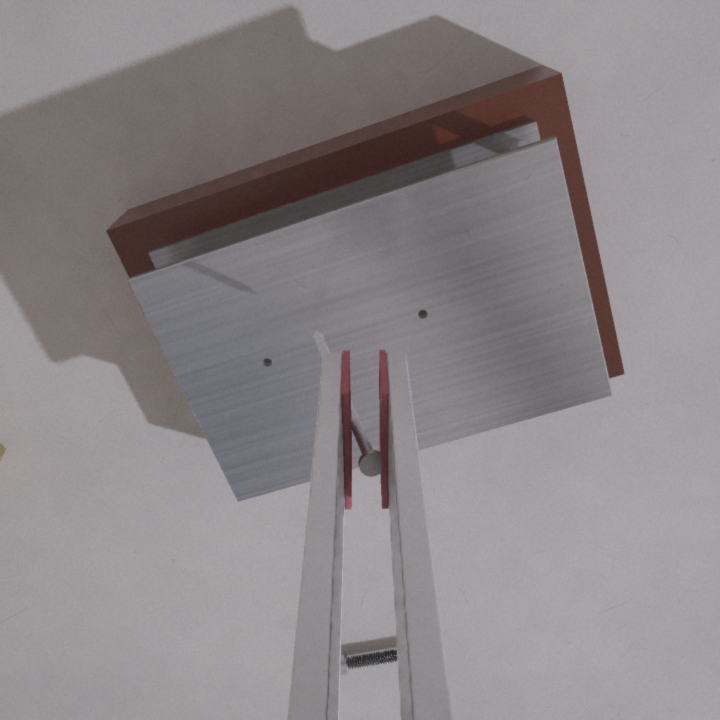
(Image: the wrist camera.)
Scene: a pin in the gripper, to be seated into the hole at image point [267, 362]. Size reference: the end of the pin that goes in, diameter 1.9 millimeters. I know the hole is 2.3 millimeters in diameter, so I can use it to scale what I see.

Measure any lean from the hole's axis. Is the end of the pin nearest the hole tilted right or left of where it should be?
left
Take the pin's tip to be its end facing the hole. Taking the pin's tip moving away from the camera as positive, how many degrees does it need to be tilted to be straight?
-6°
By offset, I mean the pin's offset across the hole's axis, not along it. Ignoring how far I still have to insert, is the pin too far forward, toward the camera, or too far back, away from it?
It's too far forward.
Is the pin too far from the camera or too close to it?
Too close to the camera, by 15 mm.
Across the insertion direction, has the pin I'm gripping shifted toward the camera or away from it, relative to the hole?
It has shifted toward the camera.
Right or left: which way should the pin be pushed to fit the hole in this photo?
It should be pushed to the left.
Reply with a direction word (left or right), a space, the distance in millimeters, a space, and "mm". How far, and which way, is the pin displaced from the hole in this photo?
right 10 mm
